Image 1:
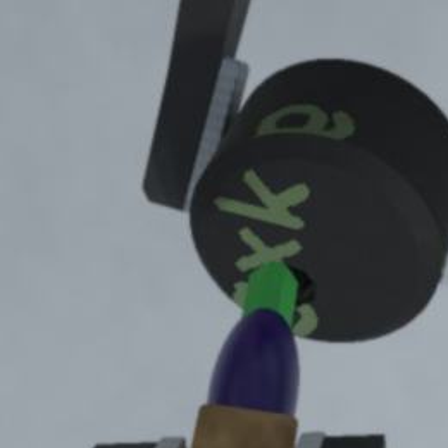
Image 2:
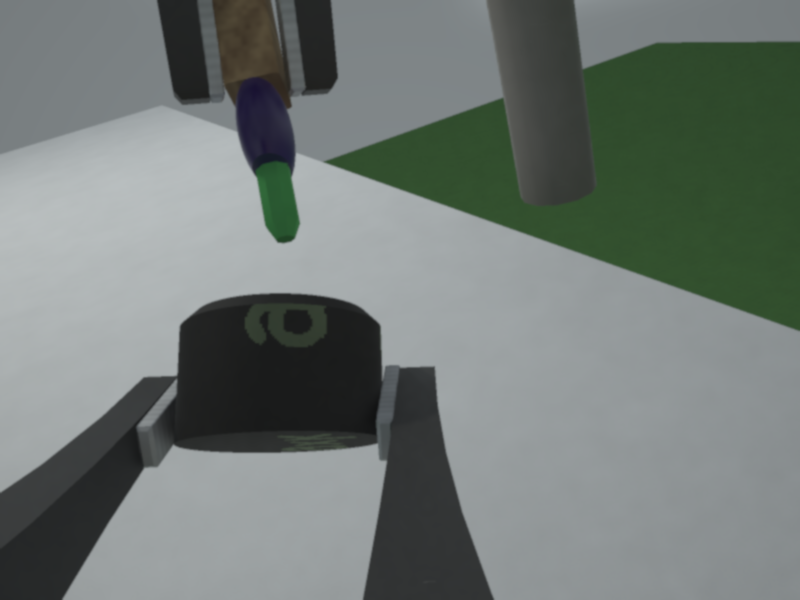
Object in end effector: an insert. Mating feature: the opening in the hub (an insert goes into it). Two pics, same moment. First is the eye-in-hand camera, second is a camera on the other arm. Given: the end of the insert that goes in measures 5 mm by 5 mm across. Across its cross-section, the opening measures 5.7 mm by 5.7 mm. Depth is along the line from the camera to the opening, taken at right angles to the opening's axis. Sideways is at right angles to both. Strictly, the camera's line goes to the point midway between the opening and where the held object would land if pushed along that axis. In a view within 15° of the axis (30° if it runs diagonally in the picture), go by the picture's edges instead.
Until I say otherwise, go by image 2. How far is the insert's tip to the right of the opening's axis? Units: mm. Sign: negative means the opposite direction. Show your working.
Leading end at x=285, y=239, opening at x=299, y=326
Gap along the axis ≈ 10.6 mm
Pushed straight in, it lands at x=285, y=307
Its miss has a component of 14.7 px to the left
Scale that way ≈ 6.61 px/mm
Offset = 14.7 / 6.61 = 2.2 mm
Final answer: -2.2
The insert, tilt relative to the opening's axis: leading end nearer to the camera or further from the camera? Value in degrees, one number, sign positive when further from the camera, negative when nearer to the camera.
-2
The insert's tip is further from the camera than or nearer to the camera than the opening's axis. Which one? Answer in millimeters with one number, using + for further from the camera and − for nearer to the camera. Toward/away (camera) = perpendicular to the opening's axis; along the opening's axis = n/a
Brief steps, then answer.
Image 2: leading end at x=285, y=239, opening at x=299, y=326
Image 1: leading end at x=275, y=271, opening at x=290, y=286
Let g be the gap along the axis, d the offset away from image 2's camera, and s the offset to the right in image 2
s ≈ -2.2 mm
In image 2 it looks 13.0 mm out along the axis: 0.97 g - 0.25 d = 13.0
In image 1 it looks -0.8 mm out along the axis: 0.67 g + 0.68 d + 0.29 s = -0.8
Solving: g = 10.6 mm, d = -10.7 mm
Final answer: -10.7
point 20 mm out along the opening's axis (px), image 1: x=238, y=403
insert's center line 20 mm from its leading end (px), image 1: x=251, y=408
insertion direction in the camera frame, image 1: [0.16, -0.62, 0.76]
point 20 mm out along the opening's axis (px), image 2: x=299, y=210
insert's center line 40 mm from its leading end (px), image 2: x=245, y=20
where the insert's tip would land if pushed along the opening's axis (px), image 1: x=302, y=213
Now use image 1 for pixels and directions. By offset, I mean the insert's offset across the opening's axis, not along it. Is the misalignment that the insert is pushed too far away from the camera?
No
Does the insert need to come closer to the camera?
No.
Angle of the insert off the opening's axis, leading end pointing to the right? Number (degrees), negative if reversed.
-10
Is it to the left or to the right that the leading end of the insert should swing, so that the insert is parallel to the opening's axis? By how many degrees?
right, 10 deg
